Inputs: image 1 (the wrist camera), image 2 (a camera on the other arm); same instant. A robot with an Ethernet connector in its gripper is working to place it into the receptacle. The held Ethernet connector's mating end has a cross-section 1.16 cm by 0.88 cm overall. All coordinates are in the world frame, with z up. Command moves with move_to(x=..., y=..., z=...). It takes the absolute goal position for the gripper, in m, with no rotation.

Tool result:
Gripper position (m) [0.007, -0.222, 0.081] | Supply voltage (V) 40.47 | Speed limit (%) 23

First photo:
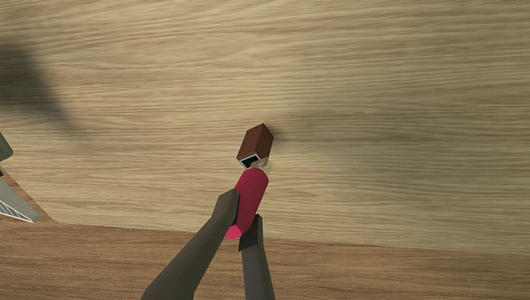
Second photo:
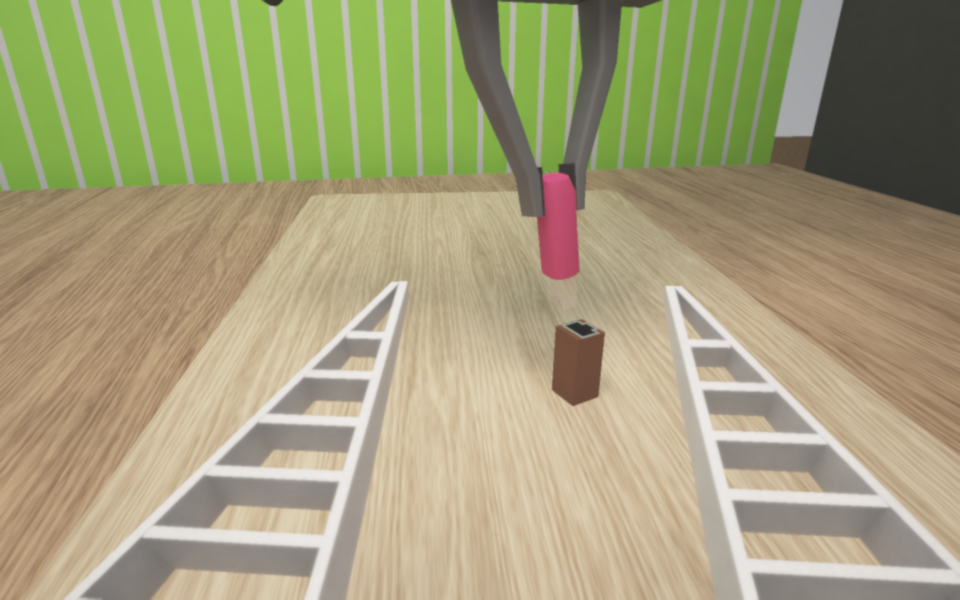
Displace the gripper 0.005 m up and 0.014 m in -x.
move_to(x=-0.007, y=-0.222, z=0.086)
